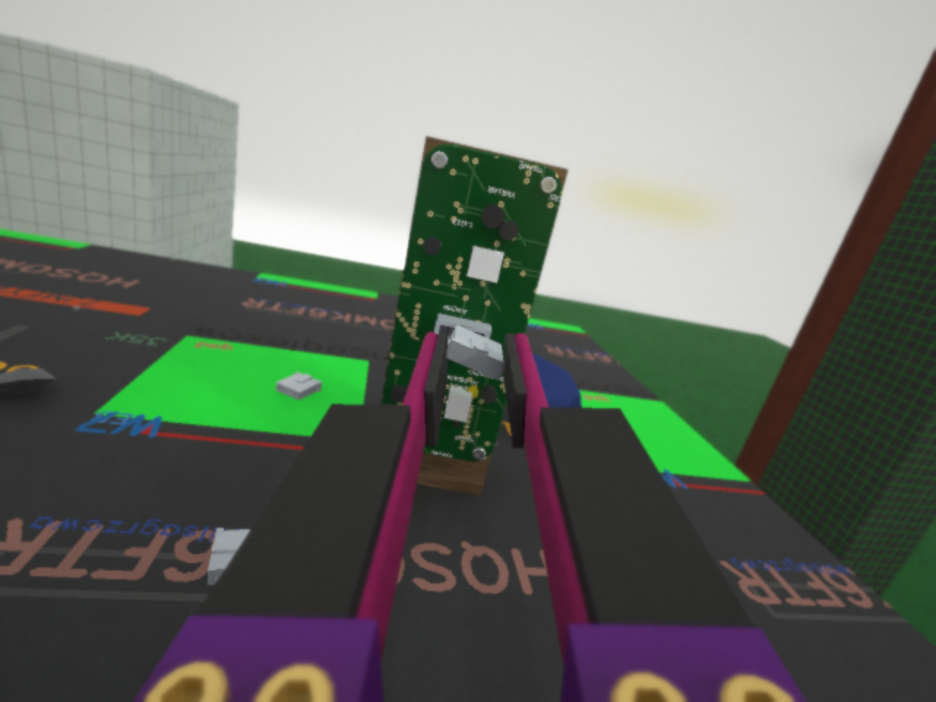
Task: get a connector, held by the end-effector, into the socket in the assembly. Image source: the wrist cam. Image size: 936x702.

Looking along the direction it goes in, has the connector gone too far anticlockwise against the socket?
No
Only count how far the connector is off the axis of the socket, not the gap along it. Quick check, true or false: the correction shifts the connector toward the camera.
False
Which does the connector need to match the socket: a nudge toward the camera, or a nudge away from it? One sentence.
It needs a nudge away from the camera.
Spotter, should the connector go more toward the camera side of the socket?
No
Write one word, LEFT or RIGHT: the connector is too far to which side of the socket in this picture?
RIGHT
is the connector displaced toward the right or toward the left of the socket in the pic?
toward the right
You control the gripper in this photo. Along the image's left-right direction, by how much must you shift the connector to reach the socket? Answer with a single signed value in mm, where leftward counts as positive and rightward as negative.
+5 mm
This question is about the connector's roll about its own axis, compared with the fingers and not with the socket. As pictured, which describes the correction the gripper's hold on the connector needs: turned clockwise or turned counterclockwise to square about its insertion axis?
It needs to be turned counterclockwise.
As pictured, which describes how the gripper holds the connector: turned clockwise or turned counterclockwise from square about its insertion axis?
It's held turned clockwise from square.
